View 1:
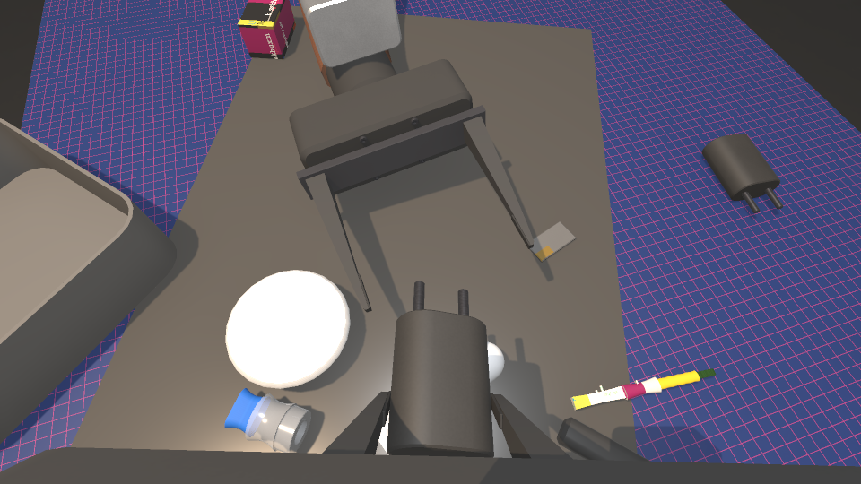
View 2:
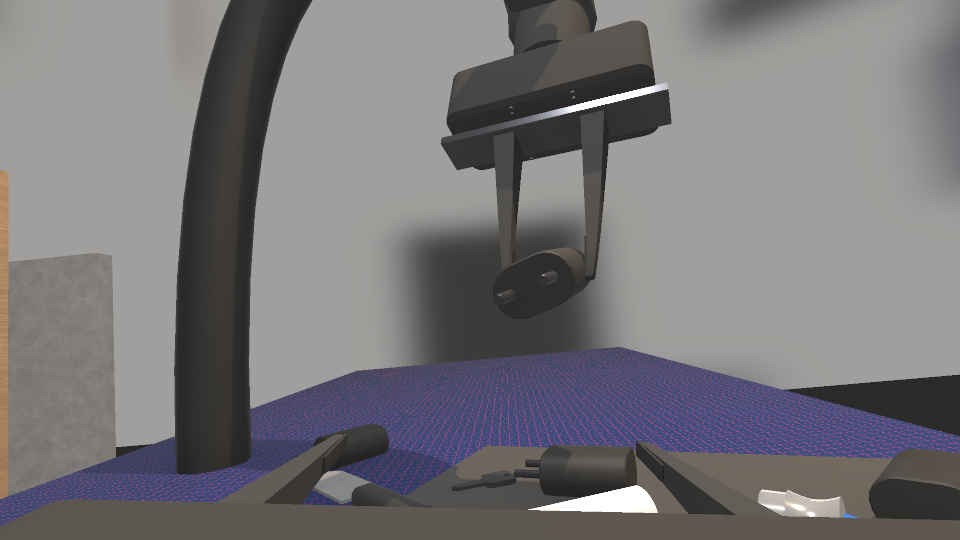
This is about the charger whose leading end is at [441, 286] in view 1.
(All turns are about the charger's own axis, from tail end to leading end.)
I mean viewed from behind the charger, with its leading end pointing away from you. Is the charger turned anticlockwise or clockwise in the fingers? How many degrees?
clockwise, 17°
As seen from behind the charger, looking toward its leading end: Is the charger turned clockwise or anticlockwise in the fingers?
clockwise
